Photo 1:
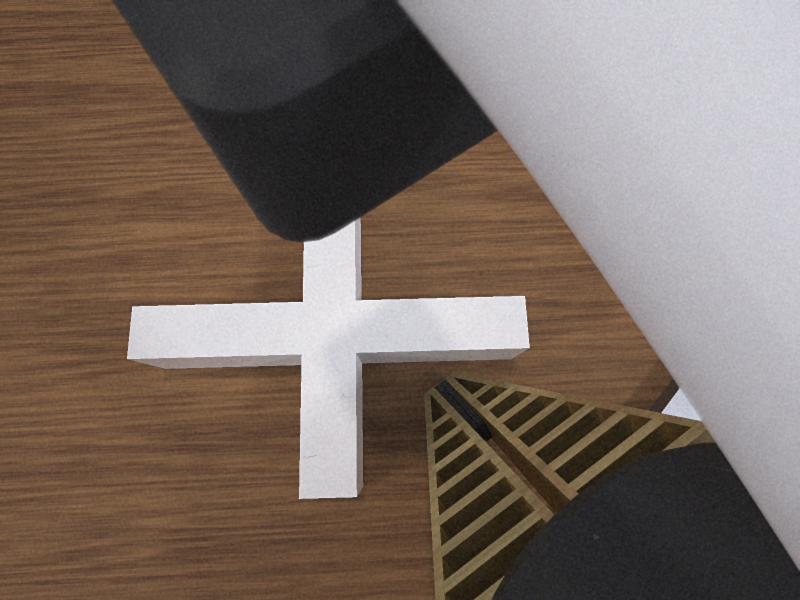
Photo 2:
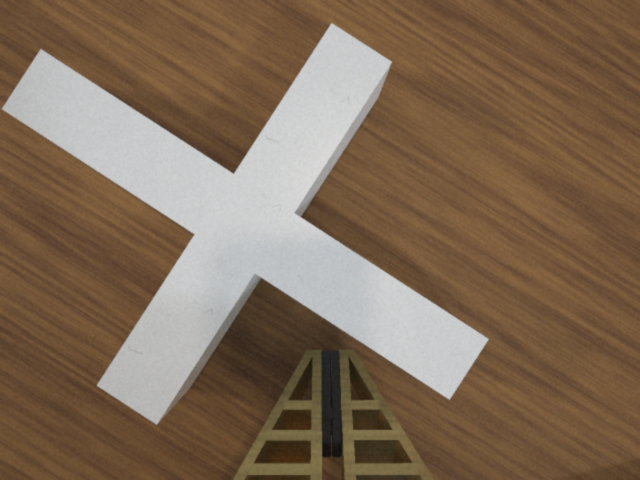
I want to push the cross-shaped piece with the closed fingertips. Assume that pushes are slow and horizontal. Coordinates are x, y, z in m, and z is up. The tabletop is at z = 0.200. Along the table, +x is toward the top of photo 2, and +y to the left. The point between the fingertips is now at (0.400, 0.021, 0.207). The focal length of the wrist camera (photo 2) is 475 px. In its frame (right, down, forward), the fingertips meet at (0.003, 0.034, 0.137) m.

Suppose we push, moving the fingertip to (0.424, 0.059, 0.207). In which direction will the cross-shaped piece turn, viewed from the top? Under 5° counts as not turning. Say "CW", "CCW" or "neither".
CW
